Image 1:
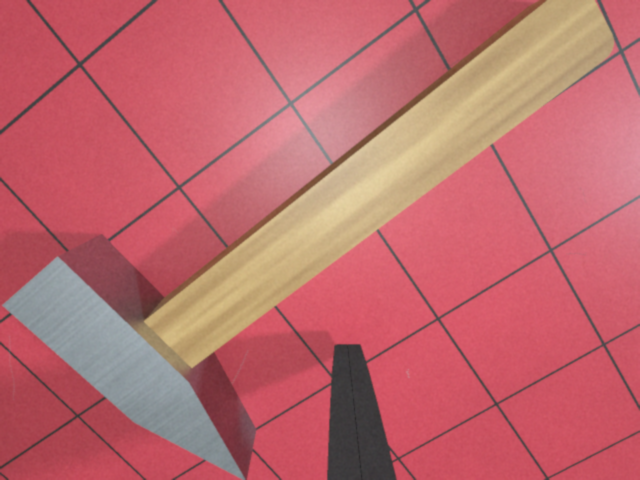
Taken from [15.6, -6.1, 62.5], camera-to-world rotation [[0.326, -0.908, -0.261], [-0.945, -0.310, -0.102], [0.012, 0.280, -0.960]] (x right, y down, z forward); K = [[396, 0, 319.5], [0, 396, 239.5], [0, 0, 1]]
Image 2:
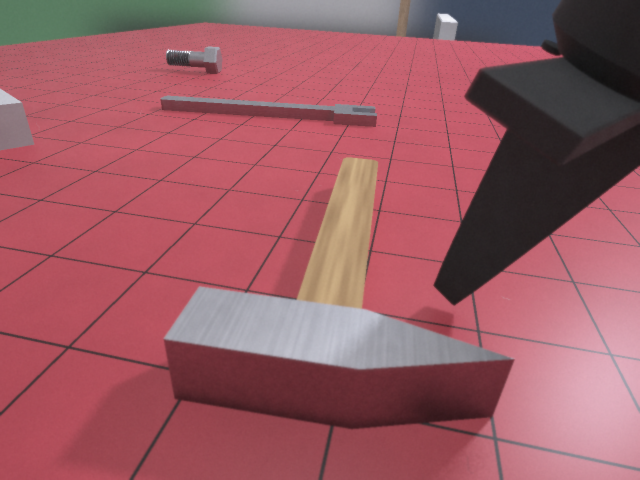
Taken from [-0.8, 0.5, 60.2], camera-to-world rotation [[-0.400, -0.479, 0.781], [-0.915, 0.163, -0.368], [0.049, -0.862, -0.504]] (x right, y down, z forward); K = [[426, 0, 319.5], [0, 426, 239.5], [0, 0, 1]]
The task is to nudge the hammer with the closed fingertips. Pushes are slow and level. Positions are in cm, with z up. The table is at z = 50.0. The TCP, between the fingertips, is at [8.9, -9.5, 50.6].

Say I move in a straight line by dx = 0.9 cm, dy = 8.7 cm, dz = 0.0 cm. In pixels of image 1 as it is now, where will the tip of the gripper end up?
[95, 248]

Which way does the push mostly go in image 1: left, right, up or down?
left

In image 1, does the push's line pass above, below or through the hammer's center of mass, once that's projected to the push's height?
Above it

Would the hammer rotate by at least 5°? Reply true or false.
true
